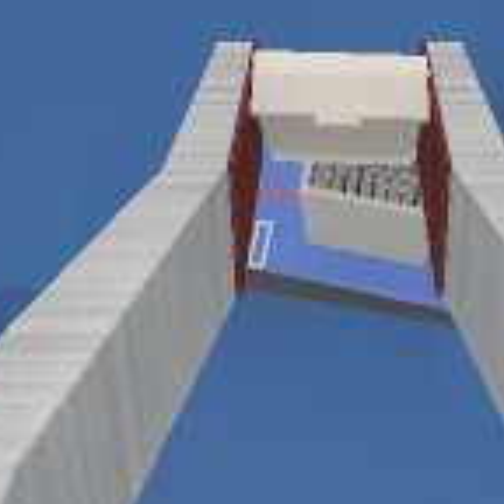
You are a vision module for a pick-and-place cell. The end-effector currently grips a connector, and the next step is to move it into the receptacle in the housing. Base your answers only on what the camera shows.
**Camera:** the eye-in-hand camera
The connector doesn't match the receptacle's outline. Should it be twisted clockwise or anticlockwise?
clockwise

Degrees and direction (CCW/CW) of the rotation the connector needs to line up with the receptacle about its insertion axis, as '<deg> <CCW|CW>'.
9 CW

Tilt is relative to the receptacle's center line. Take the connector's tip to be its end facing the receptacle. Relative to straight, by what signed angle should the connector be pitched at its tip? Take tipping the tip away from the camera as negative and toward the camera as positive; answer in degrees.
+5°

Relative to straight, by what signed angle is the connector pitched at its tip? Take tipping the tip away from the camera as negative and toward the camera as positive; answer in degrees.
-5°

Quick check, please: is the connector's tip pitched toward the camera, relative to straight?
No

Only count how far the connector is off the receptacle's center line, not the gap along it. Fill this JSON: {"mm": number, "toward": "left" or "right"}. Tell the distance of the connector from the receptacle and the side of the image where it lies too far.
{"mm": 5, "toward": "left"}

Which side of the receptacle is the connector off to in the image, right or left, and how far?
Left, 5 mm
